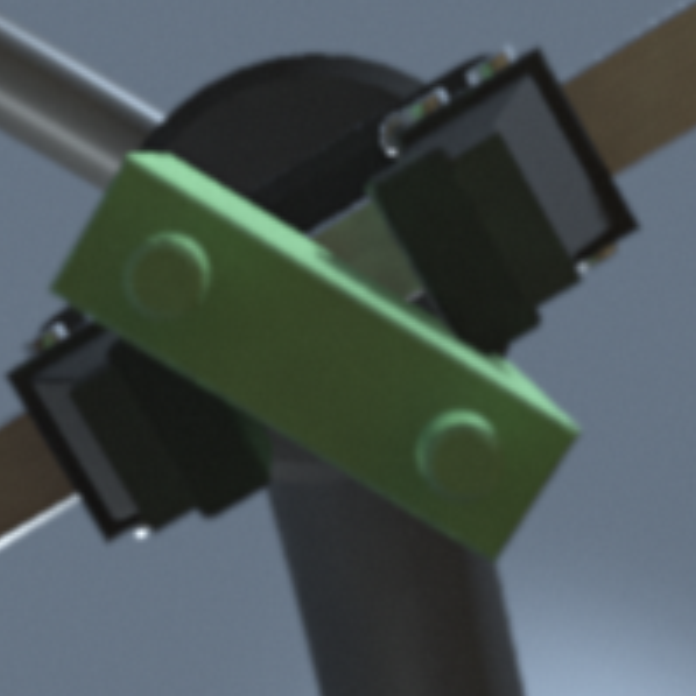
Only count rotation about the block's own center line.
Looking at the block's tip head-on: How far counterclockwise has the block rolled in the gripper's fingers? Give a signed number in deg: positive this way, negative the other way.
28
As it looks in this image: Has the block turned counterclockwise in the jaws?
Yes
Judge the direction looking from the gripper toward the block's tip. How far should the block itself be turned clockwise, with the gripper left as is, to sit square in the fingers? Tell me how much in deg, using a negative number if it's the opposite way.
-28
